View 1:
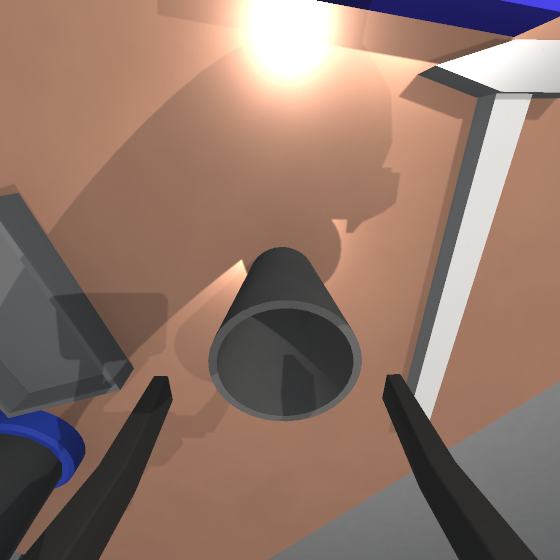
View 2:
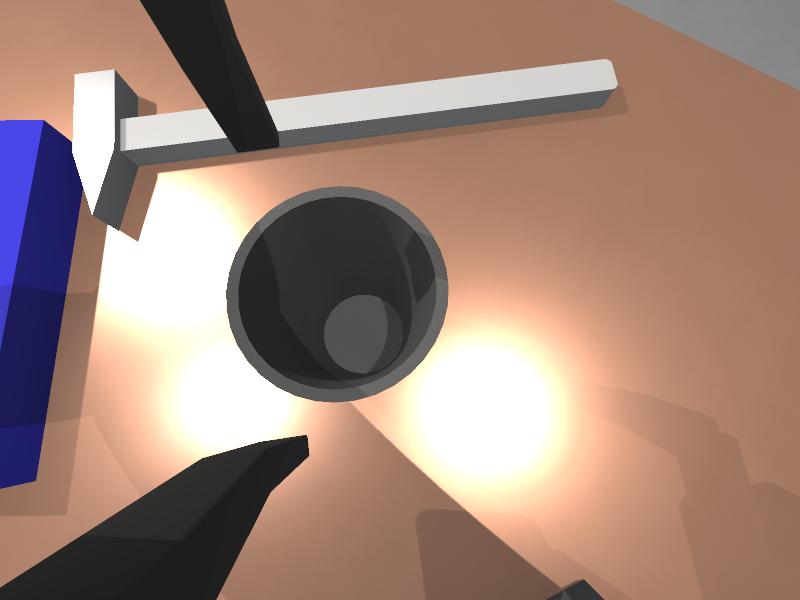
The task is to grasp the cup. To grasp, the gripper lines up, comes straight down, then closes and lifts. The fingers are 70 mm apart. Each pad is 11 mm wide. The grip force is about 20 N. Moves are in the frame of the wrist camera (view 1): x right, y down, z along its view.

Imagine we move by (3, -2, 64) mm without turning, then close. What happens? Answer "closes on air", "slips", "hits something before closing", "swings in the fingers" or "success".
success

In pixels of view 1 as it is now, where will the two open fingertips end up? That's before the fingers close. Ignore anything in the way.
(219, 341) and (348, 340)

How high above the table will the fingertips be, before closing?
56 mm

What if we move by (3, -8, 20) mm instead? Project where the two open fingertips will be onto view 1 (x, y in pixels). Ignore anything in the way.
(197, 349) and (374, 348)

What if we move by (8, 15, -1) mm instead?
(193, 437) and (409, 435)
